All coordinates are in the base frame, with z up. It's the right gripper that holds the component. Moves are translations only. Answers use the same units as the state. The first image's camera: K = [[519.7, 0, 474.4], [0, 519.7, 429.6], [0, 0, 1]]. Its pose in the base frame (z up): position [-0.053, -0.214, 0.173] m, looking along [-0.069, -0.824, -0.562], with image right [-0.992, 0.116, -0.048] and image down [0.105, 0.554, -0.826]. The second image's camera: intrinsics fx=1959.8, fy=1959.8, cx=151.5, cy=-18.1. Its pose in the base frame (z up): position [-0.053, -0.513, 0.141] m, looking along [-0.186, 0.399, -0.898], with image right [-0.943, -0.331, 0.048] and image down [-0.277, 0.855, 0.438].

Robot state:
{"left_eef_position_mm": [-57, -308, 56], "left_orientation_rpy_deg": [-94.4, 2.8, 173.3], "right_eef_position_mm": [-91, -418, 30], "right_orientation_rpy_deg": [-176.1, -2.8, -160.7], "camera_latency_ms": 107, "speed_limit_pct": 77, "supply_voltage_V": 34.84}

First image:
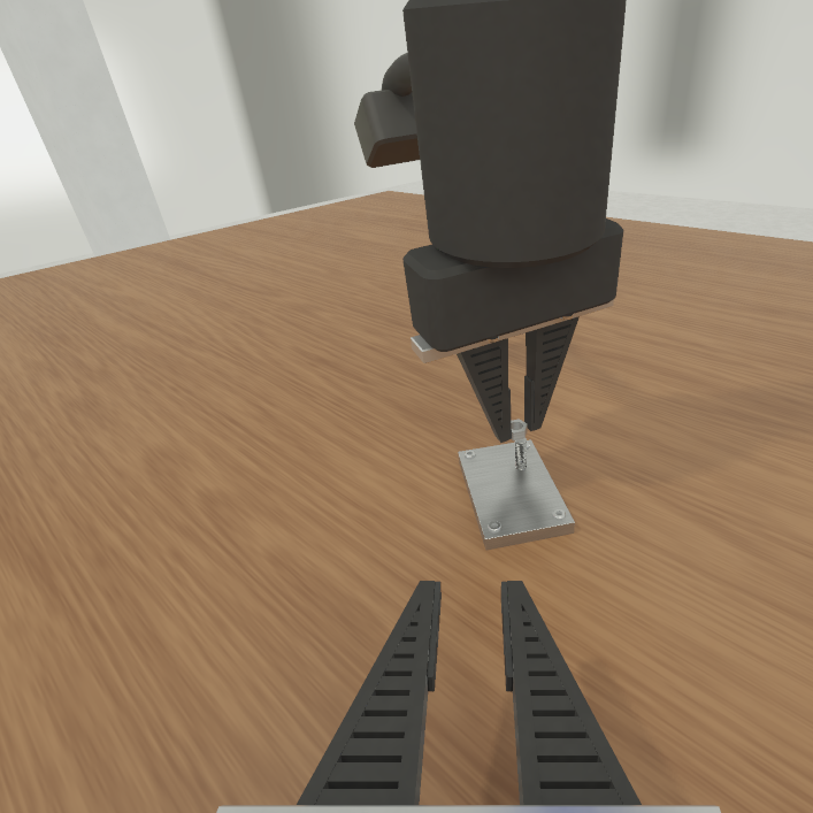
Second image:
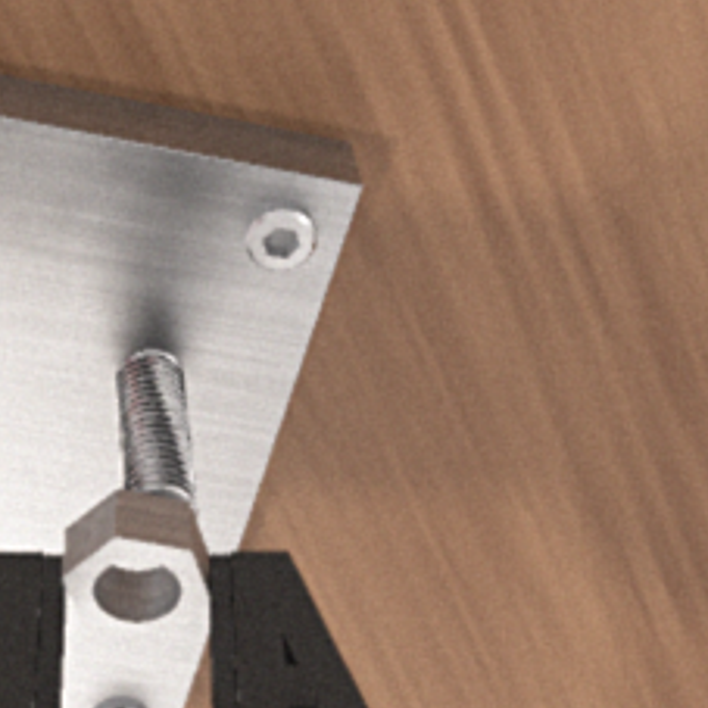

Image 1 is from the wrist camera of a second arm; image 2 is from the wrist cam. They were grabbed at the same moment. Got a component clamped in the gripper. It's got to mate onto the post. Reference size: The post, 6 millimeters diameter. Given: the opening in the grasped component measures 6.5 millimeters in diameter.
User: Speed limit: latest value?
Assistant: 77%
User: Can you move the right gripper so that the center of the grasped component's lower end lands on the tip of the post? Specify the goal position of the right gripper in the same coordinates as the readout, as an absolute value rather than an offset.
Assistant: [-93, -418, 27]
